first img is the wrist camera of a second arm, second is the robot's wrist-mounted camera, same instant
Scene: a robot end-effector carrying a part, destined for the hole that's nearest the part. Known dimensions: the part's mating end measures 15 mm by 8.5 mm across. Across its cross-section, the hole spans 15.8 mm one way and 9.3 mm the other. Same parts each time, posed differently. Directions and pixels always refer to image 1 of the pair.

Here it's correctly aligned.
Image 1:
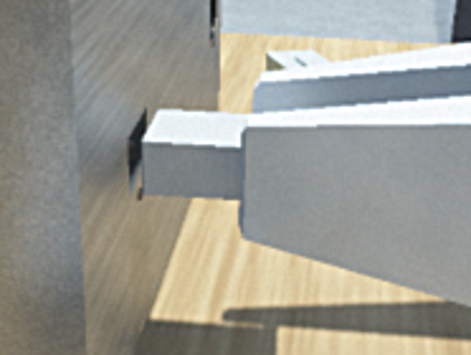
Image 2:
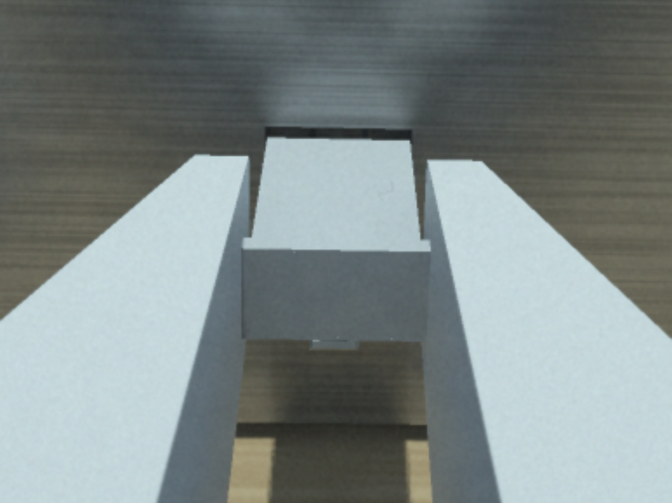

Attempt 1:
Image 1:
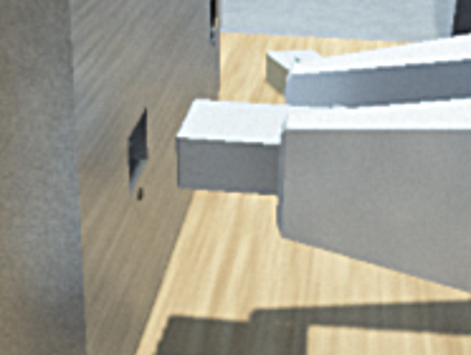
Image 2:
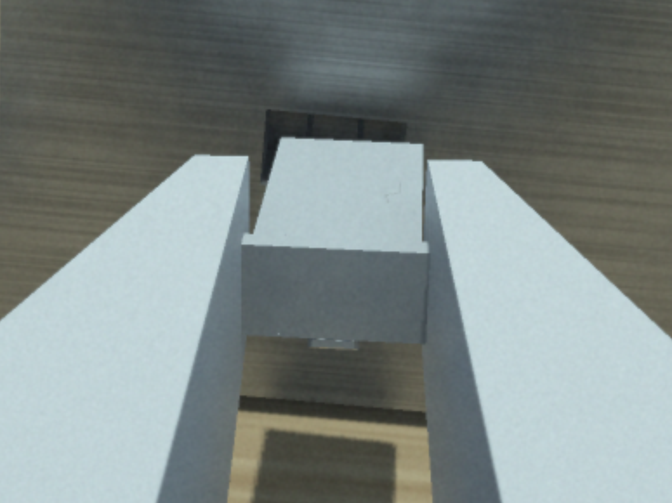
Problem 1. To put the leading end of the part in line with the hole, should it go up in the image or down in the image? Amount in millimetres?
down, 2 mm
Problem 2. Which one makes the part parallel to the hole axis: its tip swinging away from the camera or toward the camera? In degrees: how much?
toward, 2 degrees
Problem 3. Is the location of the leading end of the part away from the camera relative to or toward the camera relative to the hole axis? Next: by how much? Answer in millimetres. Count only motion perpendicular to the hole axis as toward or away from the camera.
away, 2 mm
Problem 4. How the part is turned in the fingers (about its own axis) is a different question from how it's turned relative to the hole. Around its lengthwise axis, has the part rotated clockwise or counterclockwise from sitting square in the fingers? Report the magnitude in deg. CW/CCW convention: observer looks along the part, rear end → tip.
0 degrees
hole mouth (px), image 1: (138, 150)
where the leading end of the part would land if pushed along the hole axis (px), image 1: (140, 140)

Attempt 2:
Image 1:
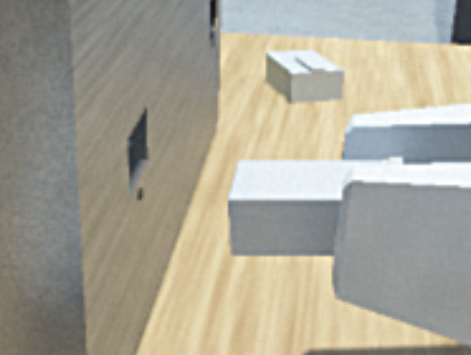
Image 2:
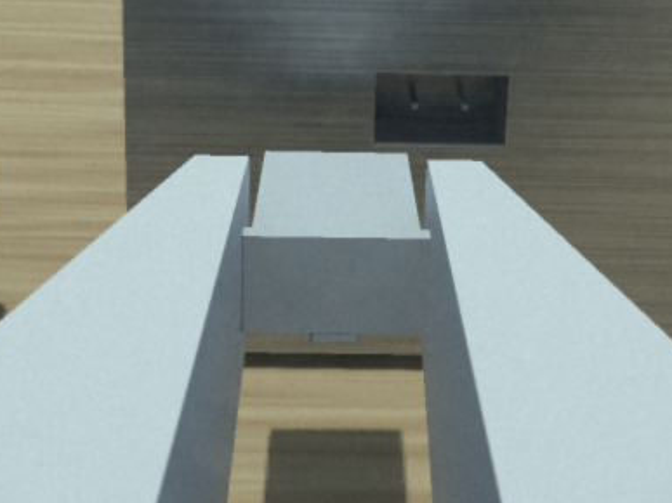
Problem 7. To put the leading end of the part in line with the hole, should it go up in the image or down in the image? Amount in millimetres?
up, 8 mm
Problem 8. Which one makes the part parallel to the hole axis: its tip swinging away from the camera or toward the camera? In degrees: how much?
toward, 1 degree
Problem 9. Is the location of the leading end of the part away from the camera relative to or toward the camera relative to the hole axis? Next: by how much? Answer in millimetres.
toward, 10 mm
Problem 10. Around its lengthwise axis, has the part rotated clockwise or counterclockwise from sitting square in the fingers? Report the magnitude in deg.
0 degrees
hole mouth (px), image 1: (138, 150)
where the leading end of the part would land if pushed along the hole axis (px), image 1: (123, 199)

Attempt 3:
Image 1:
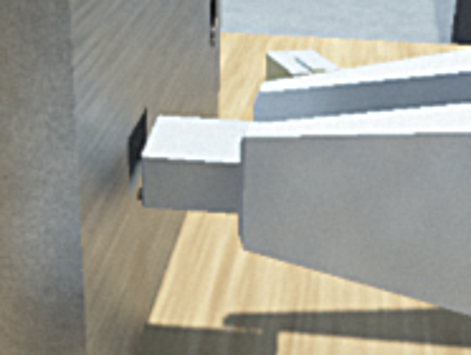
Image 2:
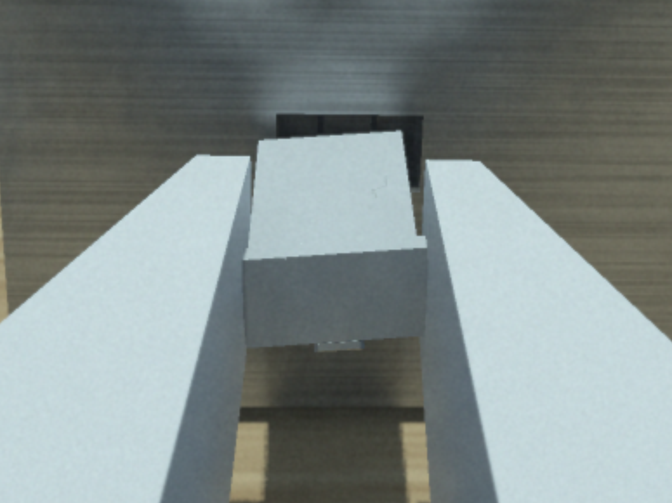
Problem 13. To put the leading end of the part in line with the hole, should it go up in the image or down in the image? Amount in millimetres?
up, 1 mm
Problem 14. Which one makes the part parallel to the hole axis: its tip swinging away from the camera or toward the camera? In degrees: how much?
0 degrees
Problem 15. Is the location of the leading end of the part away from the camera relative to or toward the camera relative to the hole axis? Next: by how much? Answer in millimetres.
toward, 1 mm
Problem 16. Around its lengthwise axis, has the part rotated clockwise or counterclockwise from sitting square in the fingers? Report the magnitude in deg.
counterclockwise, 5 degrees
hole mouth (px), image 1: (138, 150)
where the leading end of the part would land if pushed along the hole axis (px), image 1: (136, 159)

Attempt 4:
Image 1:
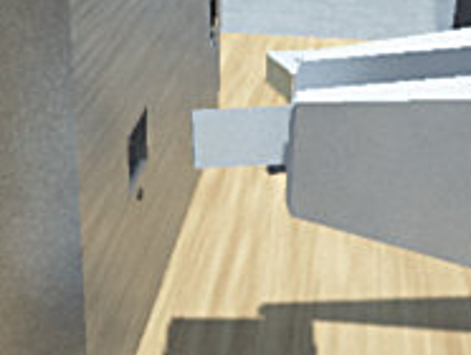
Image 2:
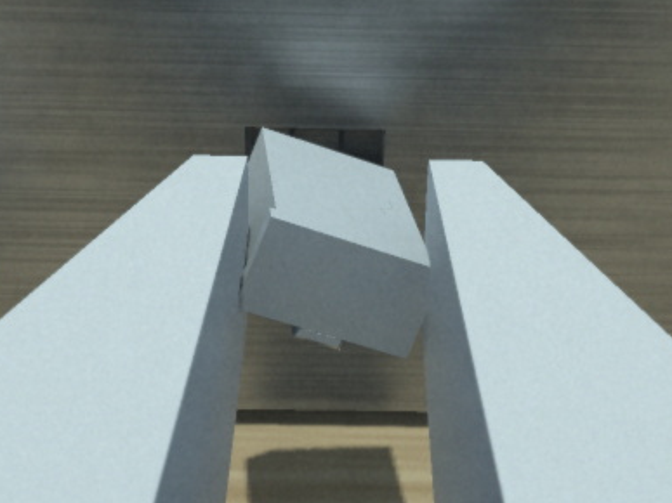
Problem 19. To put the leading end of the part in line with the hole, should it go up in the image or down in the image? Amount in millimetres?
down, 2 mm
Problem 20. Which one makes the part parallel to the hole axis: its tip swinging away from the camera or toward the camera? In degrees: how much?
away, 5 degrees
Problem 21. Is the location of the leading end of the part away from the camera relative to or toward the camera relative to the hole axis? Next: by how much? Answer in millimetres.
toward, 1 mm
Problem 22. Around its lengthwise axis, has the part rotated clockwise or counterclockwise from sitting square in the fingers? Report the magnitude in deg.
clockwise, 20 degrees
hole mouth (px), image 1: (138, 150)
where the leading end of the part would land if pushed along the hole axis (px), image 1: (138, 137)

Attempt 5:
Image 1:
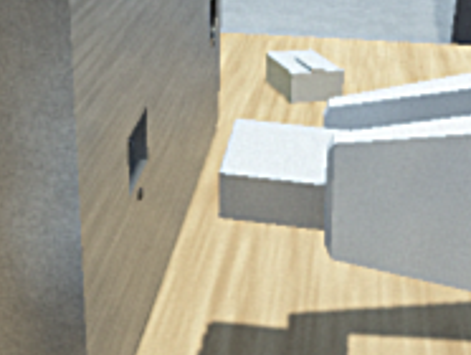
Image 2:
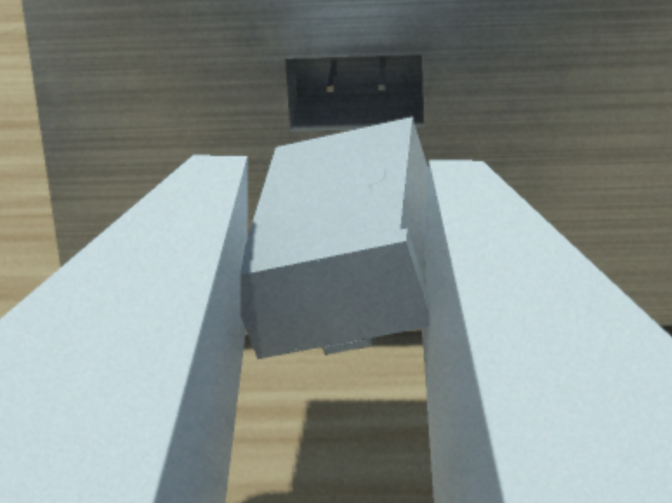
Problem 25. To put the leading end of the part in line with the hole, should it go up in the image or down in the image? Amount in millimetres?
up, 2 mm
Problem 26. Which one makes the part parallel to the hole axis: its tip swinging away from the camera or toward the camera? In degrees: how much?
toward, 2 degrees
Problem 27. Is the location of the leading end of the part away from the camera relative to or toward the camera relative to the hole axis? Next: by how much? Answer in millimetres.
away, 1 mm
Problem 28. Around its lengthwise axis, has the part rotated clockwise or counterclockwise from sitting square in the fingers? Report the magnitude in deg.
counterclockwise, 18 degrees
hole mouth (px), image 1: (138, 150)
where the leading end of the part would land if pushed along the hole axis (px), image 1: (139, 162)
